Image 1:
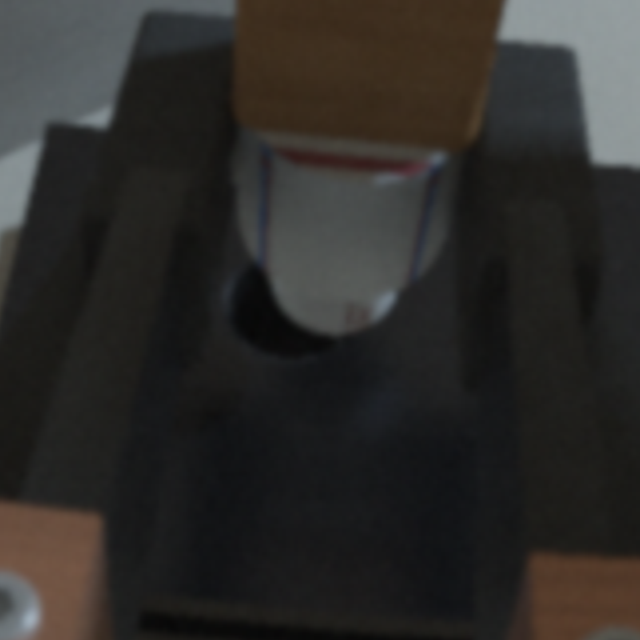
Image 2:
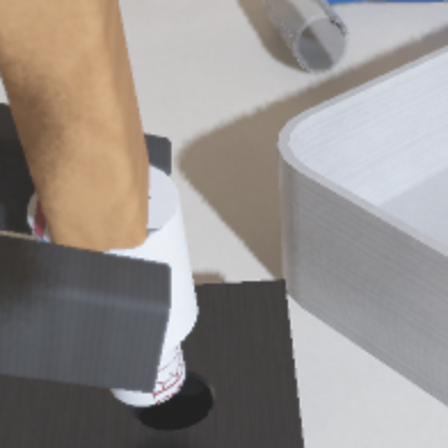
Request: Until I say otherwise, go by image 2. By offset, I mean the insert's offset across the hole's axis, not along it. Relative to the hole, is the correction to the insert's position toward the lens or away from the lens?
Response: Away from the lens
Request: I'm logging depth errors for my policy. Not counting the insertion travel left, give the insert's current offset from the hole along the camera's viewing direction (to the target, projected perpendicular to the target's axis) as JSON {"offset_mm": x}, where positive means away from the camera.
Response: {"offset_mm": -4.7}
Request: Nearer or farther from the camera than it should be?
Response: nearer
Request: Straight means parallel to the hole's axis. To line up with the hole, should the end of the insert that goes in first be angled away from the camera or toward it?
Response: toward
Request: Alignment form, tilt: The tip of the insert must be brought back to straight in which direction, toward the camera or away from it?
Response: The tip must be brought back 3° toward the camera.
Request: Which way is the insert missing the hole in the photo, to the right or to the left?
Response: It's missing it to the left.
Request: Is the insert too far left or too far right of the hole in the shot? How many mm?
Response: Left, 3.8 mm
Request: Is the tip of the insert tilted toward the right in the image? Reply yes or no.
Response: yes
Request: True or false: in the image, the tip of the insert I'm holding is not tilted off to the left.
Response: True
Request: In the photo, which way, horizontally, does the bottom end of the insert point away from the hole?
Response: Right
